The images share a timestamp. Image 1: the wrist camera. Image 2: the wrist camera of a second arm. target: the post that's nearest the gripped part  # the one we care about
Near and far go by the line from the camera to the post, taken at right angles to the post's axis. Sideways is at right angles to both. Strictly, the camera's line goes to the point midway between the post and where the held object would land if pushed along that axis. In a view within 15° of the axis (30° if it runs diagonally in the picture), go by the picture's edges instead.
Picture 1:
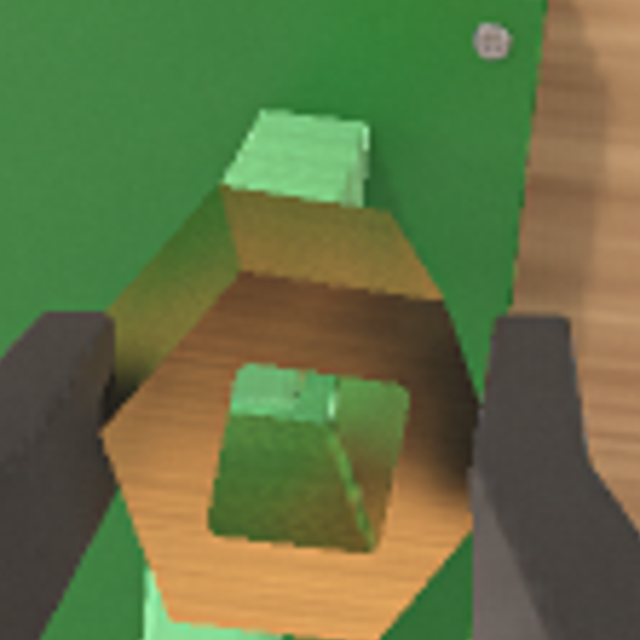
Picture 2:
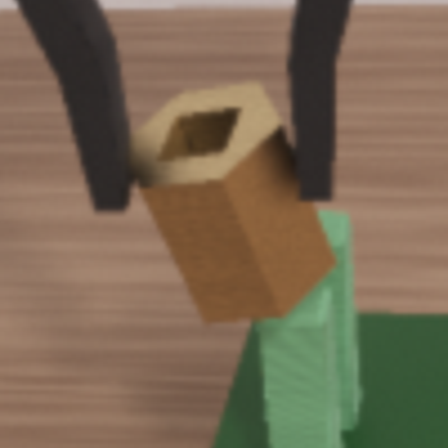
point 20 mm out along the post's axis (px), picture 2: (287, 208)
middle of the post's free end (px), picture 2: (294, 300)

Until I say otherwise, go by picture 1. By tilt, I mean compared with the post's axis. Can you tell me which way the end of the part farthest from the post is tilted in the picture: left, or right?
Right

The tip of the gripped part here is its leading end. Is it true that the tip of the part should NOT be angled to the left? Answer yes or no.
yes

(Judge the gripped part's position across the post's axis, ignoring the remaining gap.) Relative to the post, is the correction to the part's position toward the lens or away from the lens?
Away from the lens
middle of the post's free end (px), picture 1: (233, 343)
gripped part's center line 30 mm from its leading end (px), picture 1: (306, 450)
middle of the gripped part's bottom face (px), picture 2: (261, 272)
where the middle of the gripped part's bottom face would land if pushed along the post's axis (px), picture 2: (265, 313)
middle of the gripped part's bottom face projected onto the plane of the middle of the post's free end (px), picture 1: (290, 302)

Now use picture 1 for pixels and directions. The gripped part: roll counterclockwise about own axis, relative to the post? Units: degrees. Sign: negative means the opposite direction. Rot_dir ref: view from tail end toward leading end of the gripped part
-6

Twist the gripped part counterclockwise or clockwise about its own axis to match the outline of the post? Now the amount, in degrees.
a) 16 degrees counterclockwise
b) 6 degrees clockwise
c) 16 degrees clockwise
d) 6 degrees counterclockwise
d
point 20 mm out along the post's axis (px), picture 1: (189, 441)
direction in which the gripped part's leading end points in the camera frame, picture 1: [-0.24, -0.09, 0.97]
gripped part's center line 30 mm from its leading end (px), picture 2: (204, 144)
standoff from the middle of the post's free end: 9.2 mm
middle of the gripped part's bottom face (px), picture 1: (274, 342)

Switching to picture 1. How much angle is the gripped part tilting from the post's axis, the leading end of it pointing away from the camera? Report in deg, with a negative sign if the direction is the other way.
13

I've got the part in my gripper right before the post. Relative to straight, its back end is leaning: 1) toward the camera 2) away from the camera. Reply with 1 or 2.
1

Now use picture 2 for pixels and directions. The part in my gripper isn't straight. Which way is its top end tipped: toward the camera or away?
Toward the camera.

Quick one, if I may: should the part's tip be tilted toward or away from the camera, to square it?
Toward
